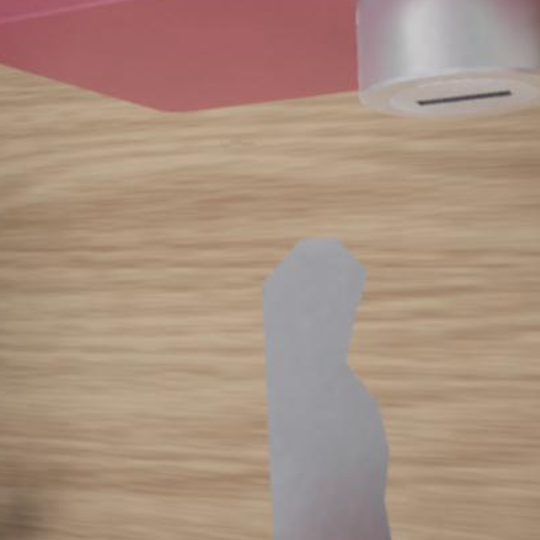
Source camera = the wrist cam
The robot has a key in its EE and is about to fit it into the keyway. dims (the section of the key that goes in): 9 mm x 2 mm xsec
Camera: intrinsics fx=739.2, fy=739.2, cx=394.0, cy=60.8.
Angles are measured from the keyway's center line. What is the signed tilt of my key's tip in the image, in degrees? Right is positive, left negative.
-4°

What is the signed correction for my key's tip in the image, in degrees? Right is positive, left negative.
4°

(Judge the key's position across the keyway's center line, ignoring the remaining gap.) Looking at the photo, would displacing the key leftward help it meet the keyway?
No

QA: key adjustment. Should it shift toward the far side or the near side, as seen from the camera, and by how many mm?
Far side, 11.8 mm

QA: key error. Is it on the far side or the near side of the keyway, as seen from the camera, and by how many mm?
Near side, 11.8 mm

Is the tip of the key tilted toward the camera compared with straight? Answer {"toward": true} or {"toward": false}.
{"toward": false}

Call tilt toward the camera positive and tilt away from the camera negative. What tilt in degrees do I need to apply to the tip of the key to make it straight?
+4°
